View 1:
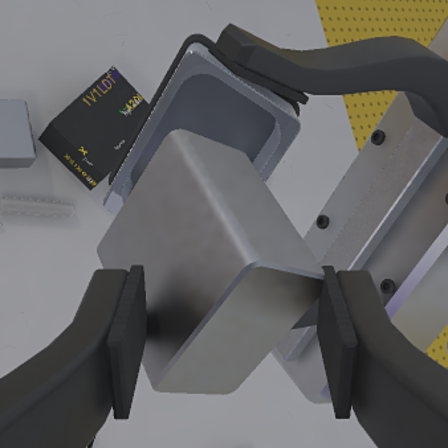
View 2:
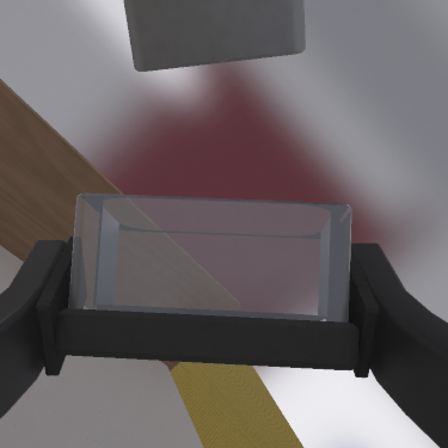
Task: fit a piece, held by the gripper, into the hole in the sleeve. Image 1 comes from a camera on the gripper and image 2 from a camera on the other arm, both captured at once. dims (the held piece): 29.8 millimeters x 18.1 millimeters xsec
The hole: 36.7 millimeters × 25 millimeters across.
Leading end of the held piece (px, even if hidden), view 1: (170,203)
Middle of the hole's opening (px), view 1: (199,166)
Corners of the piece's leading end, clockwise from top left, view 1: (172,126), (247,155), (168,266), (95,251)
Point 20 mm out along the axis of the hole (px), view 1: (196,192)
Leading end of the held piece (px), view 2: (220,58)
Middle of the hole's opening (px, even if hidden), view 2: (217,219)
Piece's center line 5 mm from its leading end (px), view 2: (217,28)
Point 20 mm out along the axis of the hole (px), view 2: (223,106)
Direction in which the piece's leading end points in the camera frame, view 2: [0.11, 0.89, 0.44]
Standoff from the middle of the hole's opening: 30.8 mm
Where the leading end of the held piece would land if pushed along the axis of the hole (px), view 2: (211,223)
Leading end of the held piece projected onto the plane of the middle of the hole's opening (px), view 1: (180,161)
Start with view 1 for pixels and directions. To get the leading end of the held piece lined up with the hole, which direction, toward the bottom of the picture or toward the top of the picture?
Down
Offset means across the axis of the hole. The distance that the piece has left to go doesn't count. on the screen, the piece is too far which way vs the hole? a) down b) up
b
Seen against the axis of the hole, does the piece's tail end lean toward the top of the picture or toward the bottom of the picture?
Down
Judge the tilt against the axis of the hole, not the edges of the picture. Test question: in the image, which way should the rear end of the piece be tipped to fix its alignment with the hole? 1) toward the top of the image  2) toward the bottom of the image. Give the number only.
1
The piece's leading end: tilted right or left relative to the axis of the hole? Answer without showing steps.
Left
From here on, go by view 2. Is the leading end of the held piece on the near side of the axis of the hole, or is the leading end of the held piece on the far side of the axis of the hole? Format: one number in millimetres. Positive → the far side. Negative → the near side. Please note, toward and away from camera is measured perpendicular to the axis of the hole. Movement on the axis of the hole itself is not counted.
4.4
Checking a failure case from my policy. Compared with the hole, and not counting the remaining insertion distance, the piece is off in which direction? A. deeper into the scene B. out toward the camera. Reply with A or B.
A
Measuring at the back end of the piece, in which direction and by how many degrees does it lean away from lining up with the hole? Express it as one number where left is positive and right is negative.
+9°
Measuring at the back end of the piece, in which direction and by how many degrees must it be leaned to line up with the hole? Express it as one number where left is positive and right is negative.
-9°
